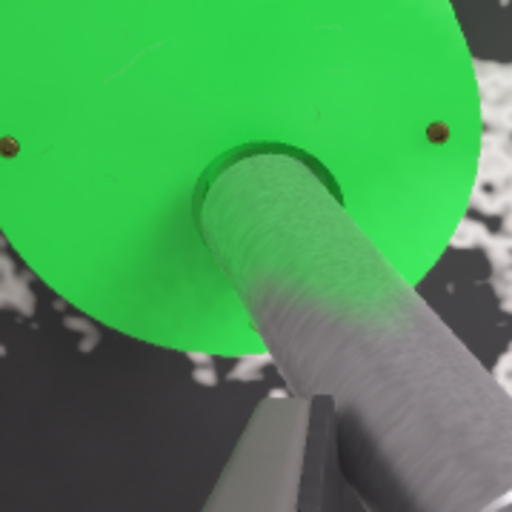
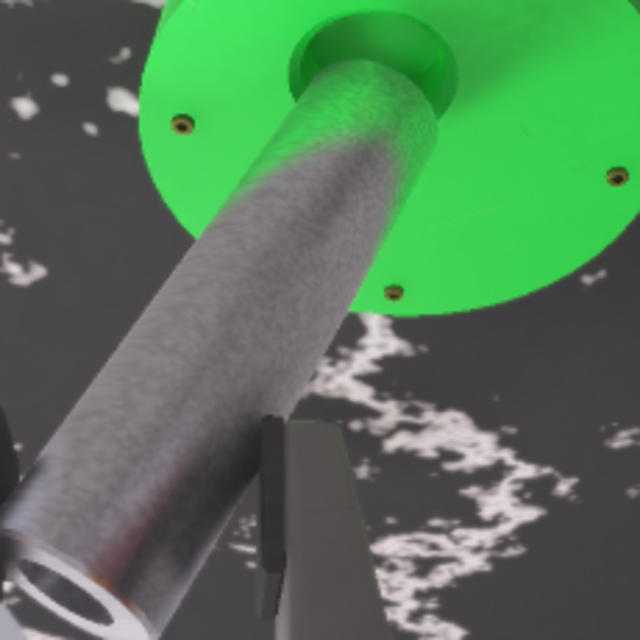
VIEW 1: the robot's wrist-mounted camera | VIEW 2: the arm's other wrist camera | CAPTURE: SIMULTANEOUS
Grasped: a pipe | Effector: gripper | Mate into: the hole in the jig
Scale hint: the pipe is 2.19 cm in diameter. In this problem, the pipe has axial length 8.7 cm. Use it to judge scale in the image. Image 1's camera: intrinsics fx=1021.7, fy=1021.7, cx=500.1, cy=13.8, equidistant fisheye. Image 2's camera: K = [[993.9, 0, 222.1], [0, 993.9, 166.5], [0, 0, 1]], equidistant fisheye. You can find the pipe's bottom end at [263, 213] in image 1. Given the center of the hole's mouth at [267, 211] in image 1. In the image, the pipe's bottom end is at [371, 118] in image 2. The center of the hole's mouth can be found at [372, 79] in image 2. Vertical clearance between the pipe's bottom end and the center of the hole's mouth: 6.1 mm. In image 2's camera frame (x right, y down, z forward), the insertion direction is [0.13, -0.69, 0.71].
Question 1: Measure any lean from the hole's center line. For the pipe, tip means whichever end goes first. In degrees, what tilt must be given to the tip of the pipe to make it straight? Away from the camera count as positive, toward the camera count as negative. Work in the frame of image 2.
-2°
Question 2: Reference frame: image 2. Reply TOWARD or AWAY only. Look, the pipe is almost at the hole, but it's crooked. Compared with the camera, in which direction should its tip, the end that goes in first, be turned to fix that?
TOWARD
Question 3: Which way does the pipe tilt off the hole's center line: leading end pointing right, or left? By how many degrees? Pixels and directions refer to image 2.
Right, 20°
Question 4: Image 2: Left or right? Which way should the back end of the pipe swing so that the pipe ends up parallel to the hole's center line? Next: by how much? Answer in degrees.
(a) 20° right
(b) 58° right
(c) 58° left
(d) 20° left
a
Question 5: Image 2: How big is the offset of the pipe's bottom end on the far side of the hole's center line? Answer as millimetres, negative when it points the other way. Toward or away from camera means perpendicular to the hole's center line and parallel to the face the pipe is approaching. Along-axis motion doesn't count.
3.0
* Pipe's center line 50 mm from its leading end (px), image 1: [381, 377]
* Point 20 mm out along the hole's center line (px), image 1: [263, 271]
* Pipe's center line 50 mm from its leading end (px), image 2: [223, 353]
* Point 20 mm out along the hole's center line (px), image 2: [370, 165]
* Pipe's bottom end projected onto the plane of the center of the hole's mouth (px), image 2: [372, 93]
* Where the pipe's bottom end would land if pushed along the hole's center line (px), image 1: [264, 196]
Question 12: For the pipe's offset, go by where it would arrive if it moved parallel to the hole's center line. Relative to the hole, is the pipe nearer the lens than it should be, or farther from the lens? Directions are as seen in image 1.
Nearer
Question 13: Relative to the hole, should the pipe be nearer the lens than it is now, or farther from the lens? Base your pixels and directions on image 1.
Farther
